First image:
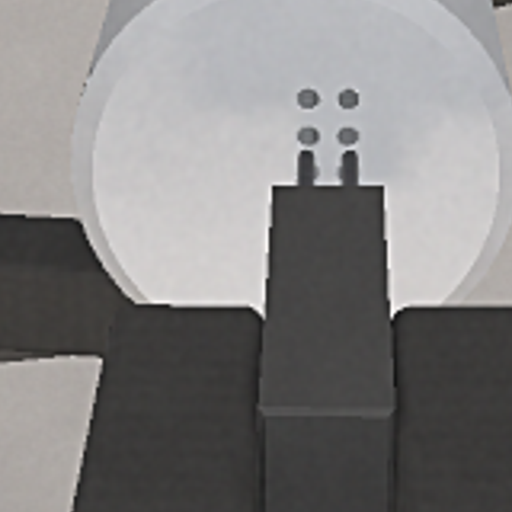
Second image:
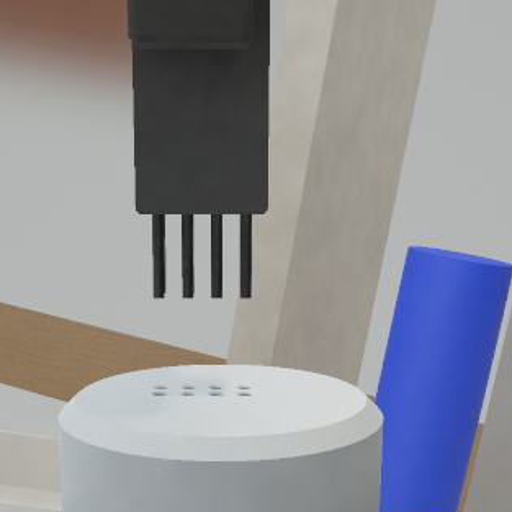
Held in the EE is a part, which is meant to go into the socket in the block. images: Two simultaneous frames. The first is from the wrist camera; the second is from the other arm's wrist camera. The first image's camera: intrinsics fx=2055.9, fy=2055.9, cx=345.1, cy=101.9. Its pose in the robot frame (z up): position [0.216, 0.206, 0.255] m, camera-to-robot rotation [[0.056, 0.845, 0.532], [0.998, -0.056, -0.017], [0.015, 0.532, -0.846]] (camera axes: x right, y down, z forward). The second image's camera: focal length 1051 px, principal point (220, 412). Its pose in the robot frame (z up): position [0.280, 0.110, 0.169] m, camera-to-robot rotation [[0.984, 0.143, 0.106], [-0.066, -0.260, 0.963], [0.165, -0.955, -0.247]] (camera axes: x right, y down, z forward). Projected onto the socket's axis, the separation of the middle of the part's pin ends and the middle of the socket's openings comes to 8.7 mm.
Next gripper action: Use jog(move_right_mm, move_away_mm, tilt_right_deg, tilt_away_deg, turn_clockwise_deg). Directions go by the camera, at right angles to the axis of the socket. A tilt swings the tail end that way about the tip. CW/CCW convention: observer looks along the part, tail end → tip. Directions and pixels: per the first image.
jog(0.0, 0.0, 0, 0, 0)
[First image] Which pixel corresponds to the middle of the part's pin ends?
(327, 216)
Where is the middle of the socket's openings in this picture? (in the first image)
(328, 156)
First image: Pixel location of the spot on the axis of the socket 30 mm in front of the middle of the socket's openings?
(326, 403)
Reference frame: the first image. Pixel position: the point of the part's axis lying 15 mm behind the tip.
(327, 341)
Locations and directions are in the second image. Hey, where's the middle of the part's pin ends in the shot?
(202, 295)
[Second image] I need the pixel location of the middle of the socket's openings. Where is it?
(203, 390)
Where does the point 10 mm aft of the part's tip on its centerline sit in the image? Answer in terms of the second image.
(202, 180)
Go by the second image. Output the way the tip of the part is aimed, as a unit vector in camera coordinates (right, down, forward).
[0.00, 0.97, 0.26]
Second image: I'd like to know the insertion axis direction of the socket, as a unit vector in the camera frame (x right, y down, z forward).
[0.00, 0.97, 0.26]
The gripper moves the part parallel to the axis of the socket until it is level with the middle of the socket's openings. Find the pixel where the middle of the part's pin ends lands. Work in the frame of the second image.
(203, 390)
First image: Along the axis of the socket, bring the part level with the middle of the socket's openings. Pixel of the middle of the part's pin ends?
(328, 156)
